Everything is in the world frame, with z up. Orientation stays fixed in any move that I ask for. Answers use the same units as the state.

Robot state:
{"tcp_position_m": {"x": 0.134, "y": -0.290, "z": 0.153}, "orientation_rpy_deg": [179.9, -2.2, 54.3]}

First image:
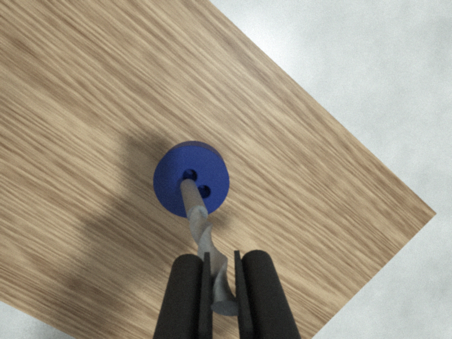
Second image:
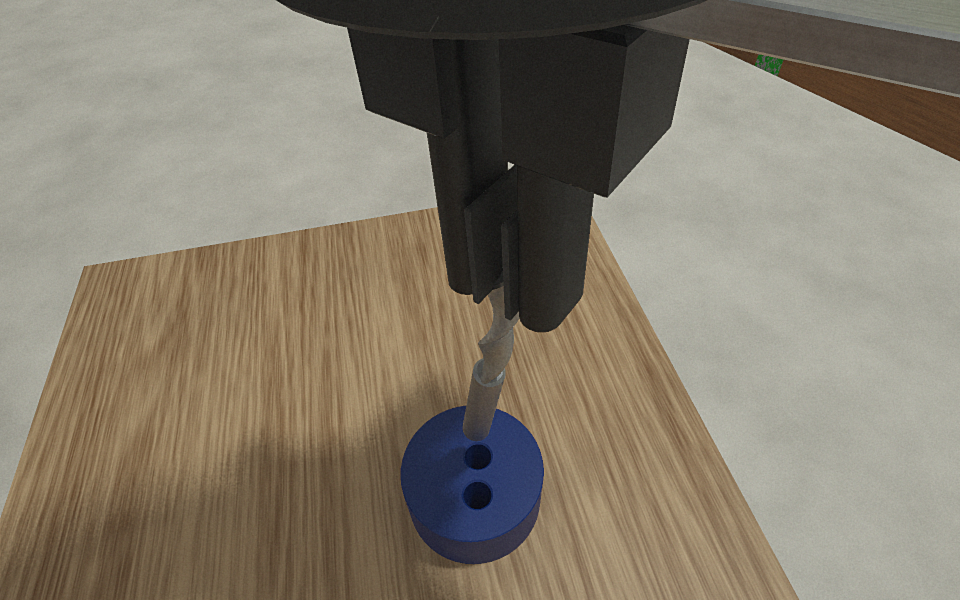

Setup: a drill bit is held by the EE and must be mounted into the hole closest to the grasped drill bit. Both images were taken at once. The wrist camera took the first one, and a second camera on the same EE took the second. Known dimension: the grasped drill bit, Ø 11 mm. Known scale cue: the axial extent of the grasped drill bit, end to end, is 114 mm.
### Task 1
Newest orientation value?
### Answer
[179.9, -2.2, 54.3]
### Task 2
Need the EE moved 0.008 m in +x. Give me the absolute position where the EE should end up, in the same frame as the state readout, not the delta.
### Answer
{"x": 0.142, "y": -0.290, "z": 0.153}
